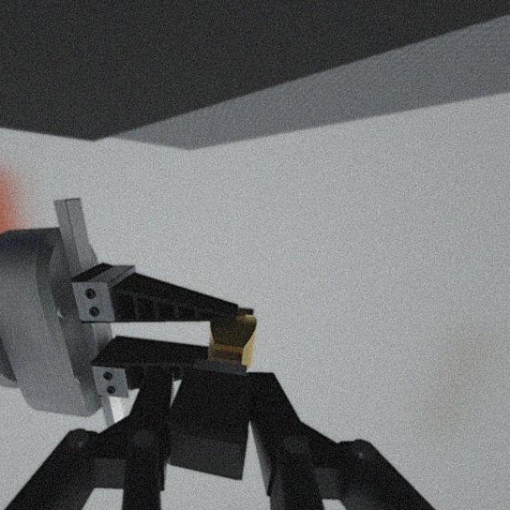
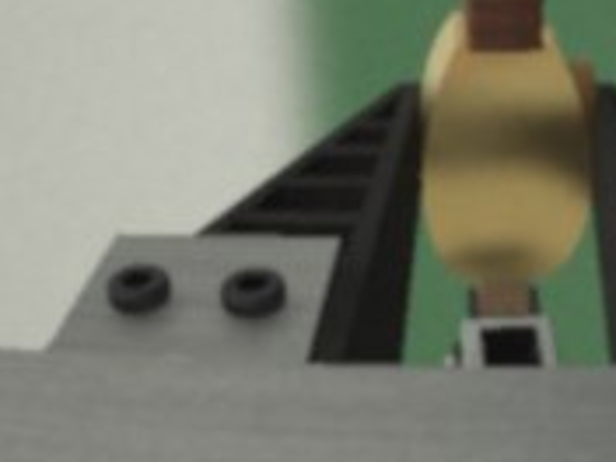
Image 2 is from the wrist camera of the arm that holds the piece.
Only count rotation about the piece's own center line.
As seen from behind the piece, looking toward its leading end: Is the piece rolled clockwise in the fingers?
no
